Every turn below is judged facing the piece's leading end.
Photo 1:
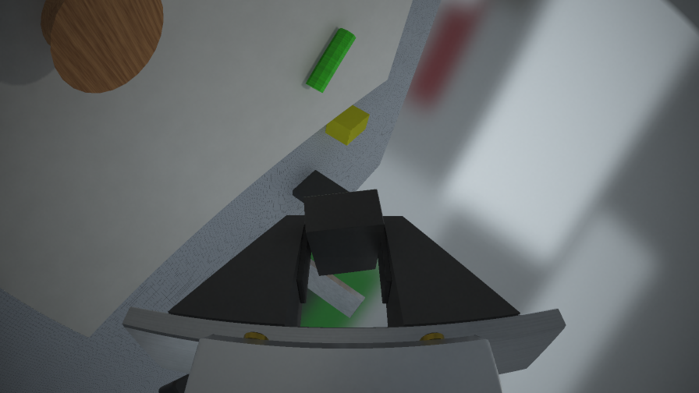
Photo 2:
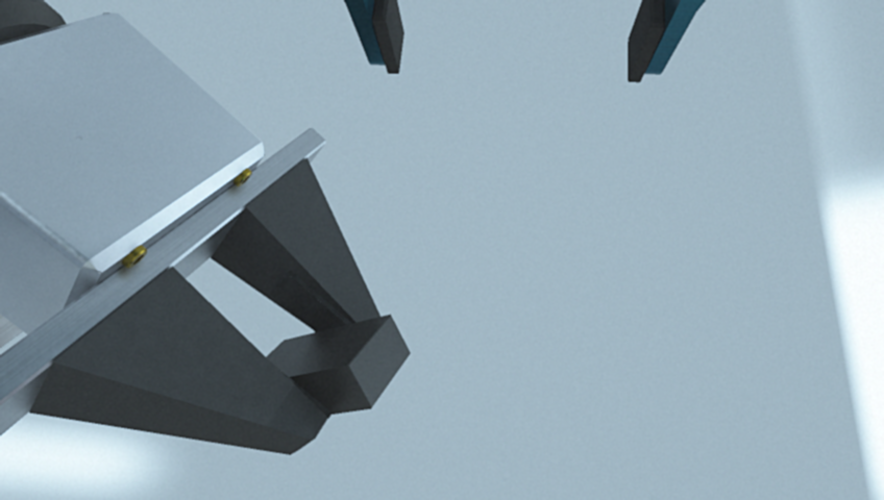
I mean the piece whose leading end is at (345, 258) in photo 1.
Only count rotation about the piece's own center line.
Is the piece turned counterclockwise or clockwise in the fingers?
clockwise

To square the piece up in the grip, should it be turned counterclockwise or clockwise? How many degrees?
counterclockwise, 7°
